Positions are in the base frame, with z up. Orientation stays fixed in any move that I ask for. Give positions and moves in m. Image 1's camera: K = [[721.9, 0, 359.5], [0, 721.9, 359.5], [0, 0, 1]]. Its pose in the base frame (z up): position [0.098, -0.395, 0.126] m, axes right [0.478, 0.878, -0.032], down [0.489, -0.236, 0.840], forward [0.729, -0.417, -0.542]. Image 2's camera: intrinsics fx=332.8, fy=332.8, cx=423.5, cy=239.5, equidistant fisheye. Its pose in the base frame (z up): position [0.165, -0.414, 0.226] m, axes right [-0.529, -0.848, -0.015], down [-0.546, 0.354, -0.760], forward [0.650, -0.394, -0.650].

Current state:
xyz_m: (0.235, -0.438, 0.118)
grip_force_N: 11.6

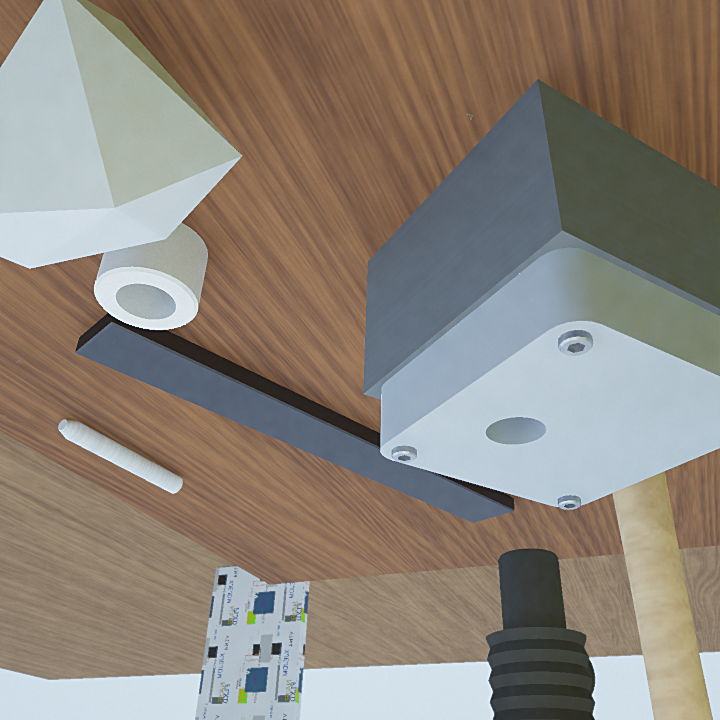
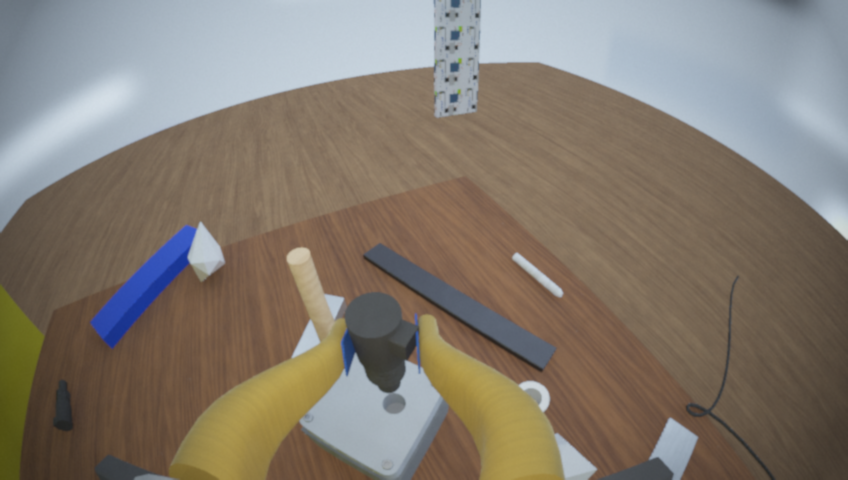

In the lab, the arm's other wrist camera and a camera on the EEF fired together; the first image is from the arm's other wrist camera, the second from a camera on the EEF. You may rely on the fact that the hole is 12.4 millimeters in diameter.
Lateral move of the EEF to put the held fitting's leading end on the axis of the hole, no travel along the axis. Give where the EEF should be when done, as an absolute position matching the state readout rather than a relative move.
(0.235, -0.438, 0.118)
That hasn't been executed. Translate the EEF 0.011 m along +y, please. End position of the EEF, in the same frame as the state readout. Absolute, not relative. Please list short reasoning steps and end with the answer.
Now at (0.235, -0.438, 0.118)
Move by (0.000, 0.011, 0.000)
x: 0.235 + 0.000 = 0.235
y: -0.438 + 0.011 = -0.427
z: 0.118 + 0.000 = 0.118
=> (0.235, -0.427, 0.118)
